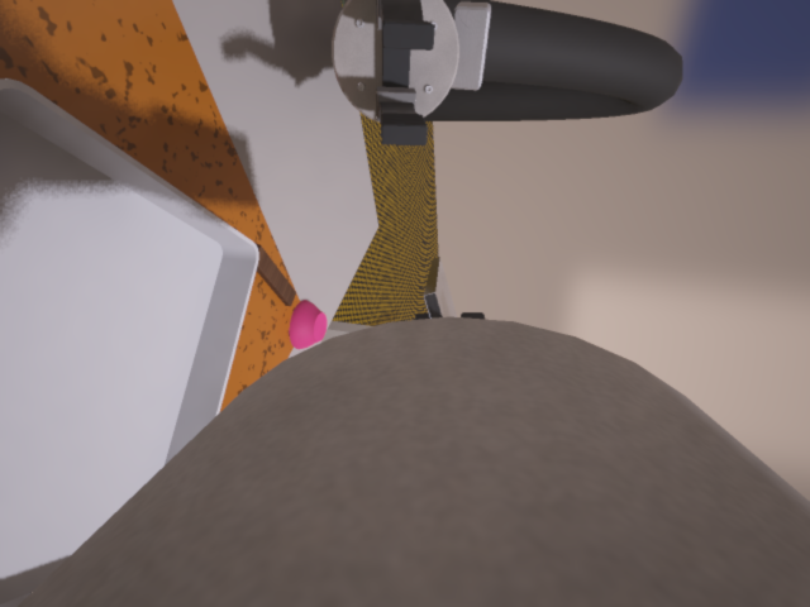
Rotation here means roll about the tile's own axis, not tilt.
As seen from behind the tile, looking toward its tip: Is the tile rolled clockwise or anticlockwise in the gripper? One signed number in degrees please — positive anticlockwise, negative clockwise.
14
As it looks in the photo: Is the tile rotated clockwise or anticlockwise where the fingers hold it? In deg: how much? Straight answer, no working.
anticlockwise, 14 degrees
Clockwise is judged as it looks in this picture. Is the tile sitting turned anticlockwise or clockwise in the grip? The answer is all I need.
anticlockwise
